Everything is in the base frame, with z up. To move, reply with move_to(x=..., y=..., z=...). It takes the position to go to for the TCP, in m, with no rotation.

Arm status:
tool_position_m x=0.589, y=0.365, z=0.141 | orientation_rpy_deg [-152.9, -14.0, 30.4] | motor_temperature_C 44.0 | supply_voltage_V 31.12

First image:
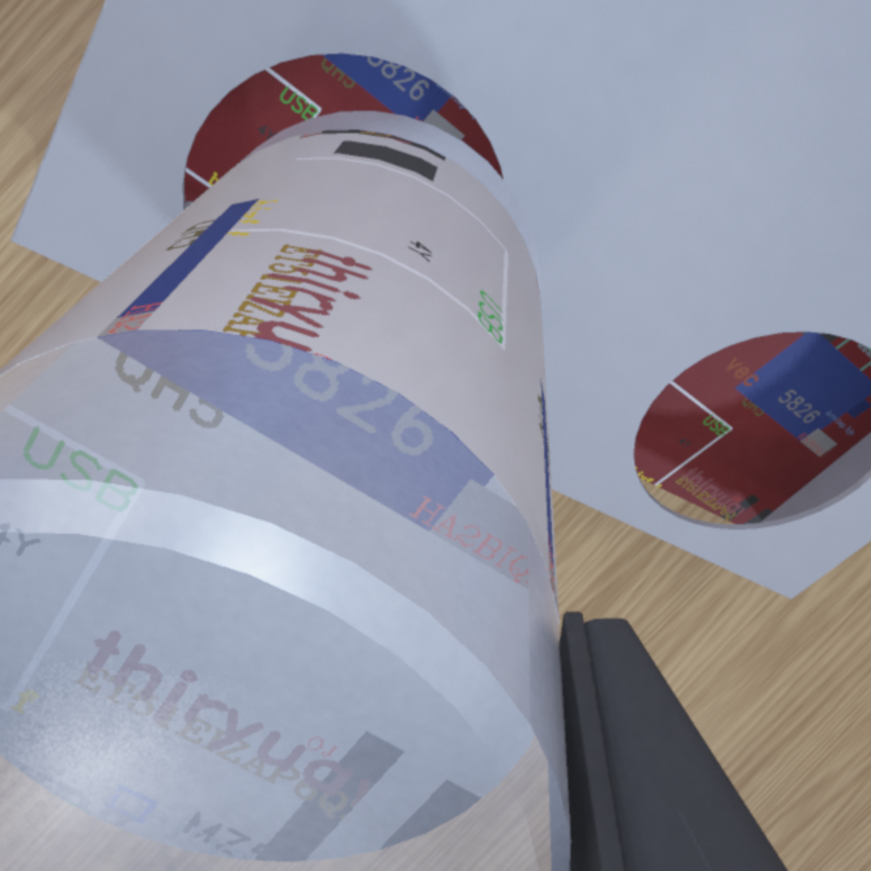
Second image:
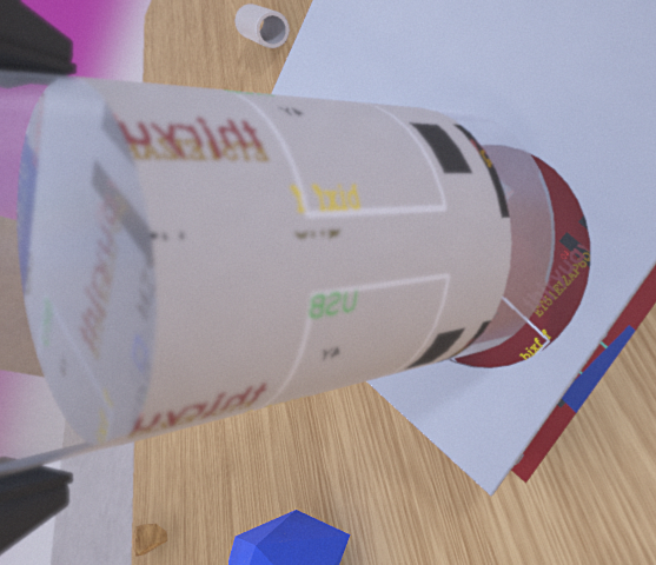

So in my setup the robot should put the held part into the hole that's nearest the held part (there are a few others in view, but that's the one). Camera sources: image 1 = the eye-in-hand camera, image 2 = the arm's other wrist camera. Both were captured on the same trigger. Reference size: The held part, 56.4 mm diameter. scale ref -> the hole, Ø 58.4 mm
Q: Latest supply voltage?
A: 31.12 V
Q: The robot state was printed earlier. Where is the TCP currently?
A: x=0.589, y=0.365, z=0.141
